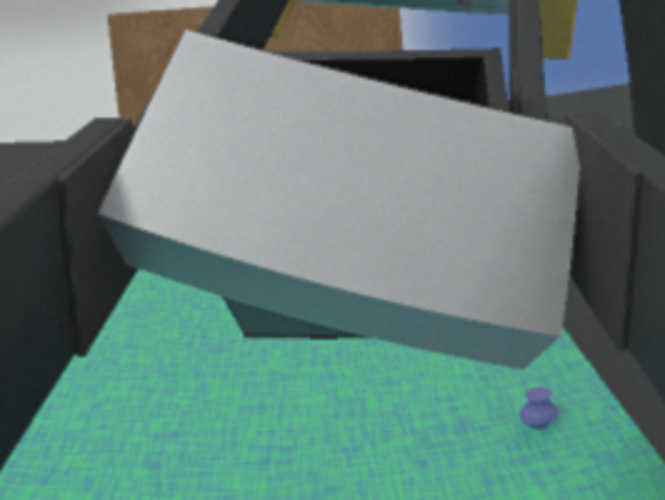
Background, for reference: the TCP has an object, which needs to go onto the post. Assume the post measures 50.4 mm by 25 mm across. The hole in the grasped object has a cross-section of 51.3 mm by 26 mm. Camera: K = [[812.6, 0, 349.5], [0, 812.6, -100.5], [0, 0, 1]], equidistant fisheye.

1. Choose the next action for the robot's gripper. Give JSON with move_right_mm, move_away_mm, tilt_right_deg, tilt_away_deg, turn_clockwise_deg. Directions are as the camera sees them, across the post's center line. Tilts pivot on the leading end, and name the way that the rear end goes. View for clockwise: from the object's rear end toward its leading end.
{"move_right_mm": 0.5, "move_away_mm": 19.3, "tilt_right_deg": -6, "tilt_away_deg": -4, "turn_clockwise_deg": -15}

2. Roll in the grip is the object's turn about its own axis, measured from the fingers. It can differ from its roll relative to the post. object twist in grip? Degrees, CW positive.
+15°

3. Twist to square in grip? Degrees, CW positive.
-15°
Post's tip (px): (345, 120)
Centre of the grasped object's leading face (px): (344, 228)
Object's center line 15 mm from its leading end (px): (355, 179)
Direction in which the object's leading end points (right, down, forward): [-0.10, 0.73, 0.68]
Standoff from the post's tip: 4.6 mm
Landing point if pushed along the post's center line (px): (344, 239)
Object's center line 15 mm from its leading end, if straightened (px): (343, 186)
